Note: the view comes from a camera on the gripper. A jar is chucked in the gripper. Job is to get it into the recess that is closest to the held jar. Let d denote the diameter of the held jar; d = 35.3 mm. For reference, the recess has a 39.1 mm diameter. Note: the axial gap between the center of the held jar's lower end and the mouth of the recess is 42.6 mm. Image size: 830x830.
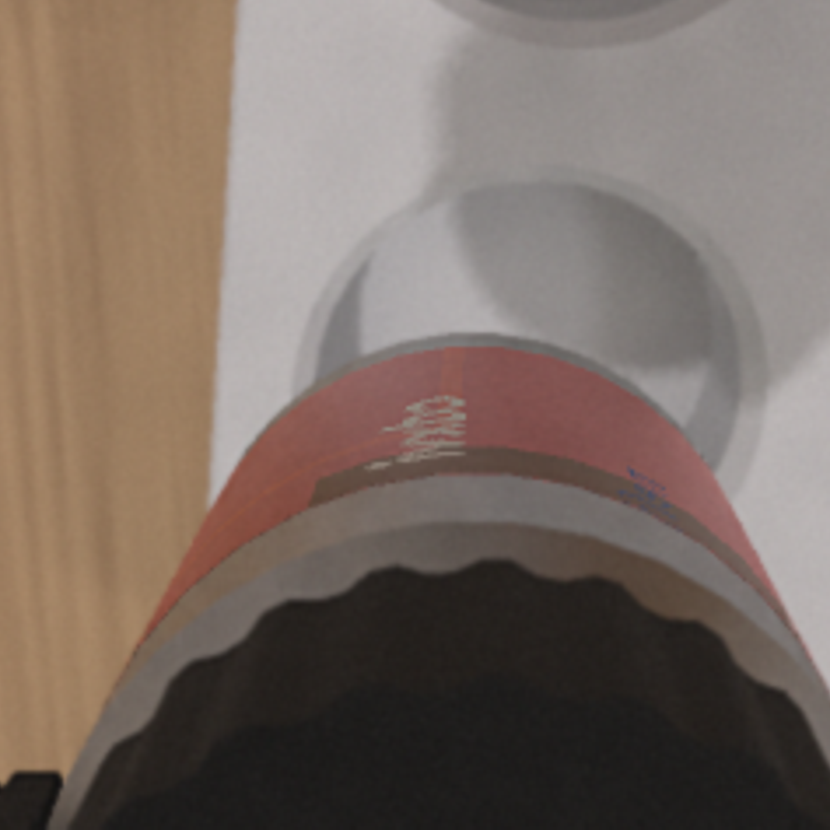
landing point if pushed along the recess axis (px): [428, 359]
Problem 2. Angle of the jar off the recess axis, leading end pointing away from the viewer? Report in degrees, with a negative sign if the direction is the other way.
11
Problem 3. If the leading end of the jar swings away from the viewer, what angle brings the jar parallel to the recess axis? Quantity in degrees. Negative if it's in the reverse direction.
-11
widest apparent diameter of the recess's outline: 437 px
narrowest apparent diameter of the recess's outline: 405 px
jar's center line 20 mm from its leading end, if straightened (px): [506, 784]
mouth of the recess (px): [533, 398]
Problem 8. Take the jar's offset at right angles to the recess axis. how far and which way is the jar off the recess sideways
8.2 mm left
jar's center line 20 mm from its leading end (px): [471, 723]
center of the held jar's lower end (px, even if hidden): [472, 599]
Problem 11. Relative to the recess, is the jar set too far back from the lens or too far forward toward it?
Too far forward toward the lens, 6.1 mm.
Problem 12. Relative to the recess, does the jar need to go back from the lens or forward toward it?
Back from the lens, 6.1 mm.
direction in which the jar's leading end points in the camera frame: [-0.03, -0.01, 1.00]
